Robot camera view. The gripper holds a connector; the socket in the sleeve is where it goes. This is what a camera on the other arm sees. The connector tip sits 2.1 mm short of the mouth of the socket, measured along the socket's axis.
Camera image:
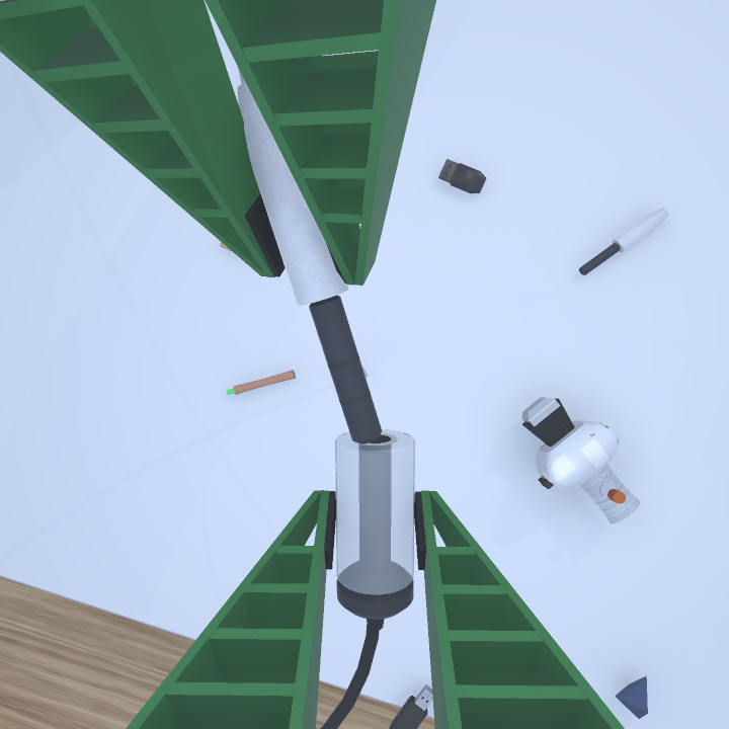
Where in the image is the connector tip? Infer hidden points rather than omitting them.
(368, 438)
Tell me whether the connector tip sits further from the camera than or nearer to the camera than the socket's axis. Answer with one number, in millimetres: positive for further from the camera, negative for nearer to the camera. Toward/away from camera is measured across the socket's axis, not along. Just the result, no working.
-7
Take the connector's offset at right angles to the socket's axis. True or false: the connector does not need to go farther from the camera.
False
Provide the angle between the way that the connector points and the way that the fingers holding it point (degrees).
35.3
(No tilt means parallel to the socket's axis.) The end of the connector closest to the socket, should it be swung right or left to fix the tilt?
It should be swung left.
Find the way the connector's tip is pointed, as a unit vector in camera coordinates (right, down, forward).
[0.29, 0.93, 0.23]
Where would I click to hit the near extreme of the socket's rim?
(375, 443)
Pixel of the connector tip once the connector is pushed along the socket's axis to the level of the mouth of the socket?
(368, 448)
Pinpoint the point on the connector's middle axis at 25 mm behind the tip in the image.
(331, 321)
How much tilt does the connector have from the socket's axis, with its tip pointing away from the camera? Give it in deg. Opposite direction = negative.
5.5
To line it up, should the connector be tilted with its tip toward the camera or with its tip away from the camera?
Tilt it 5.5° with its tip toward the camera.
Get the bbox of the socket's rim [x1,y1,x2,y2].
[358, 434, 391, 443]
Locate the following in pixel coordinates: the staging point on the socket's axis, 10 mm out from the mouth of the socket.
(375, 393)
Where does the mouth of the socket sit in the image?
(375, 438)
